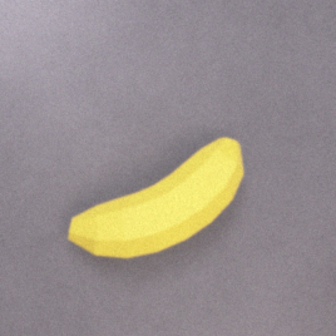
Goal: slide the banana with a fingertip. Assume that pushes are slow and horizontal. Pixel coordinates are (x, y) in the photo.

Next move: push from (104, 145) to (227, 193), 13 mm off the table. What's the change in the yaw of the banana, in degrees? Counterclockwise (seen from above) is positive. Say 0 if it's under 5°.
-37
